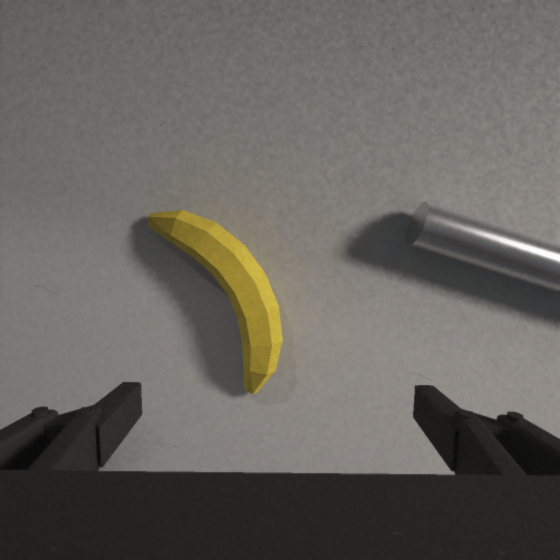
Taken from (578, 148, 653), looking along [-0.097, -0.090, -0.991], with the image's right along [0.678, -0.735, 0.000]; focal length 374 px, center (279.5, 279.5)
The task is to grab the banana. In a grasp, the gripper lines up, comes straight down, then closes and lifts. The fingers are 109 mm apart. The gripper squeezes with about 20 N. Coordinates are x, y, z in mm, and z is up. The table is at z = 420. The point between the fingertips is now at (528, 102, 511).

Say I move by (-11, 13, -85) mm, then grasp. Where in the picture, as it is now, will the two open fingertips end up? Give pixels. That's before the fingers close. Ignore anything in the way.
(163, 336) and (338, 338)

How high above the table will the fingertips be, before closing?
6 mm

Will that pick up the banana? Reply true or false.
true
